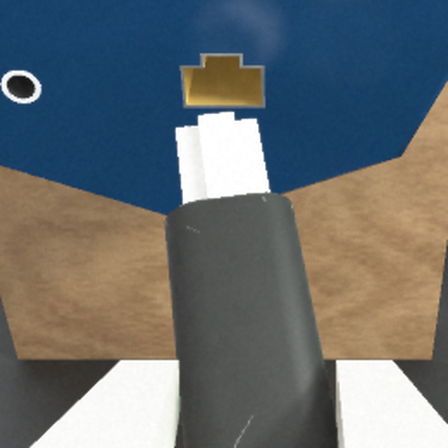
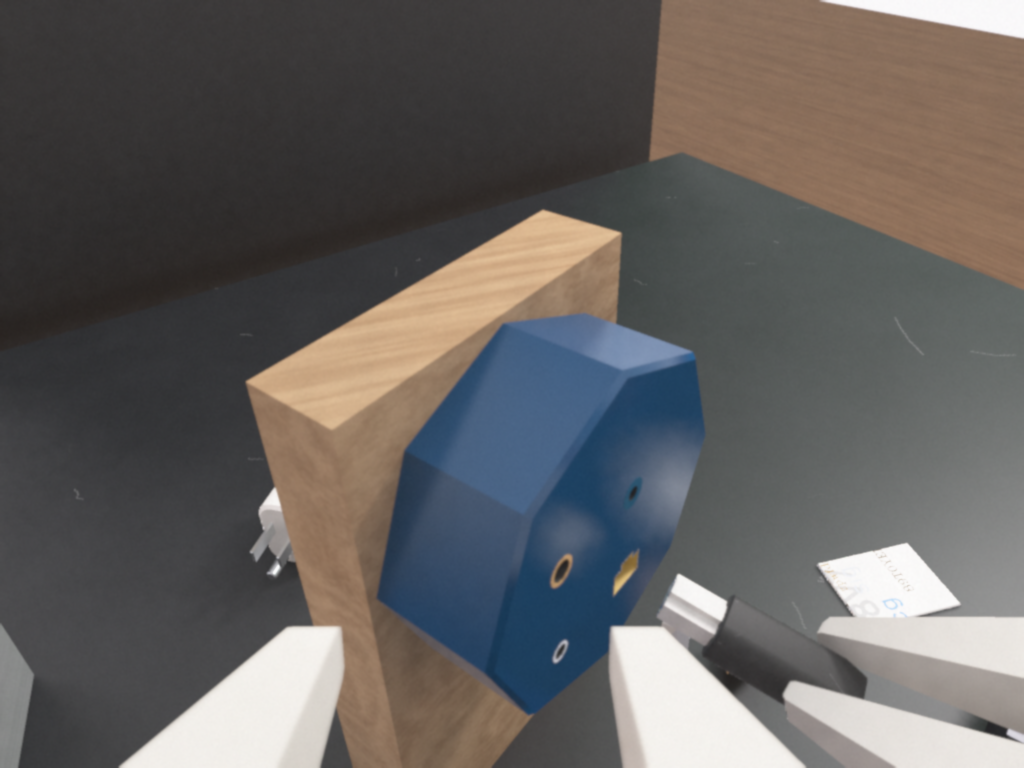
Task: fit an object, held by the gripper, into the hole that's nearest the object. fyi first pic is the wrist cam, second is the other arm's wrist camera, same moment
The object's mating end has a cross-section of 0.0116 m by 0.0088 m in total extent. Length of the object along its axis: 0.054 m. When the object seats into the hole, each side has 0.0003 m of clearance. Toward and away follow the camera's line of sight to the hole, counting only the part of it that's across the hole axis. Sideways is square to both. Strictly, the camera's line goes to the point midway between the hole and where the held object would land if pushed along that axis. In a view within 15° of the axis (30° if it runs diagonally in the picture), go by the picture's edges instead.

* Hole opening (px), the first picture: [223, 86]
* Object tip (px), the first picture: [217, 136]
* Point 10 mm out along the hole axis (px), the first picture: [218, 123]
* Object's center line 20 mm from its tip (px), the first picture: [234, 255]
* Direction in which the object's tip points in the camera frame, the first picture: [-0.17, -0.76, 0.63]
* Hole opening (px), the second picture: [626, 572]
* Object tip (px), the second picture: [667, 595]
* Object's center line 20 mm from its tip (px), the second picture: [733, 634]
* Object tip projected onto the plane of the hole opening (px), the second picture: [626, 572]
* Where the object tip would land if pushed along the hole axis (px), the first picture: [223, 86]
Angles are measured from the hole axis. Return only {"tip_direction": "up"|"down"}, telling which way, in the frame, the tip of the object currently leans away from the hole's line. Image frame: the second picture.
{"tip_direction": "up"}
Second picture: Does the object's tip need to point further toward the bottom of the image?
Yes
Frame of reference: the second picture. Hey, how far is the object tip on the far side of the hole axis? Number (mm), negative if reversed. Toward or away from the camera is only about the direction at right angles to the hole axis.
0.0
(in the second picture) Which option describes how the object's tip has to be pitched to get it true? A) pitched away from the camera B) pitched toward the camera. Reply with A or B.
A
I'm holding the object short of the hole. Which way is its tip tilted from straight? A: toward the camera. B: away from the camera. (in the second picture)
A
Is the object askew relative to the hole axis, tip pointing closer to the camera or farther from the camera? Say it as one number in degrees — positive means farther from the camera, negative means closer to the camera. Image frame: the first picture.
-15
